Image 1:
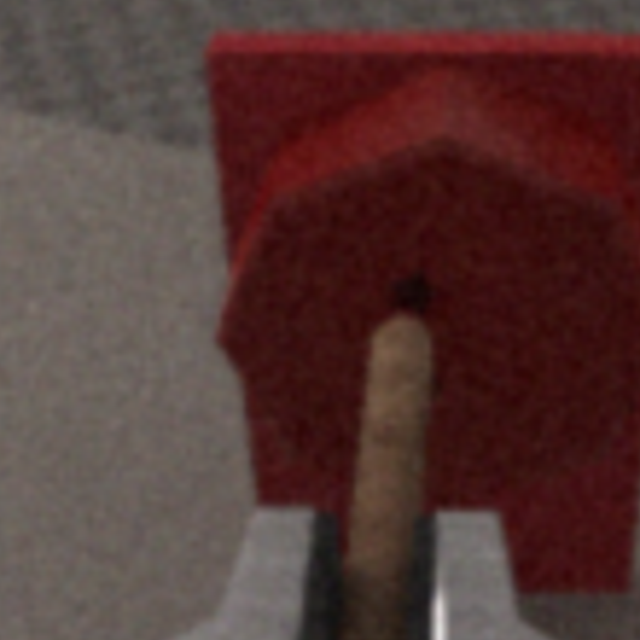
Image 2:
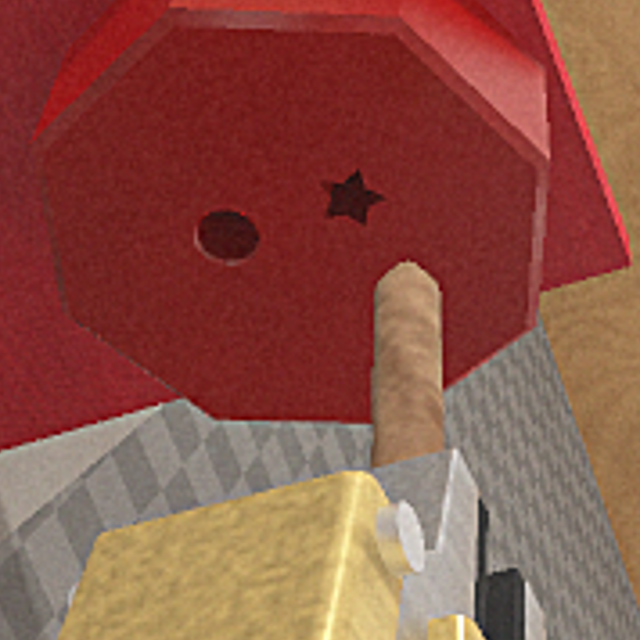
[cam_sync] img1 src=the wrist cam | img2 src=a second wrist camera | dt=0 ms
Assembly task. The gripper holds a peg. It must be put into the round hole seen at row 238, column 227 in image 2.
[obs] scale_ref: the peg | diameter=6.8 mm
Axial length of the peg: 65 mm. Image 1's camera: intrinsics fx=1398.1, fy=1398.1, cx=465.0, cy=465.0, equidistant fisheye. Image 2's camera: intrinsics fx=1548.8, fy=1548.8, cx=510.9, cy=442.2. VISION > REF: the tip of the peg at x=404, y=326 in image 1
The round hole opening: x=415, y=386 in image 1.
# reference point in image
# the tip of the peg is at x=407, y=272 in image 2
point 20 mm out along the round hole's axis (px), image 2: x=205, y=344
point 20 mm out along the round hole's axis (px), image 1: x=410, y=482
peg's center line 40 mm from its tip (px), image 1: x=382, y=555

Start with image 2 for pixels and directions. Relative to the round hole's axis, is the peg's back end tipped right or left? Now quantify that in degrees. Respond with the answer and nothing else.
right, 2 deg

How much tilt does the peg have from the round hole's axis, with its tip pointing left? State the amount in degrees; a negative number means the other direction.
2
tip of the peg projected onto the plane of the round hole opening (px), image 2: x=412, y=177
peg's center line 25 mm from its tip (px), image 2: x=407, y=426

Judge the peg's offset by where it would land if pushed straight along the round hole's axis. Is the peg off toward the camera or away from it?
toward

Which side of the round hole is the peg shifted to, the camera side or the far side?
The camera side, 12.3 mm.
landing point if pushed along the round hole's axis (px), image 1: x=410, y=243
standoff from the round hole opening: 18.4 mm
